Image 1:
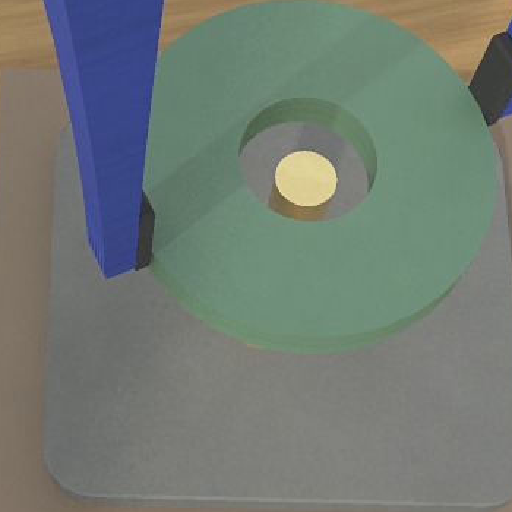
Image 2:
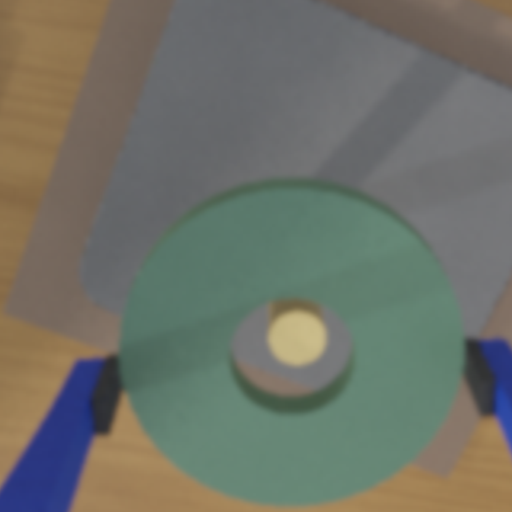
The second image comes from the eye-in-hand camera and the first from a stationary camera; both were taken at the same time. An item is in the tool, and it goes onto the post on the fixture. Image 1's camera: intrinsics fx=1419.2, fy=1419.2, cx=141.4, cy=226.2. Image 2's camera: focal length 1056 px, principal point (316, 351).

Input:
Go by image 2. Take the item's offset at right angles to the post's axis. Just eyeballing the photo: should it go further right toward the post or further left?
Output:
It should go further right.
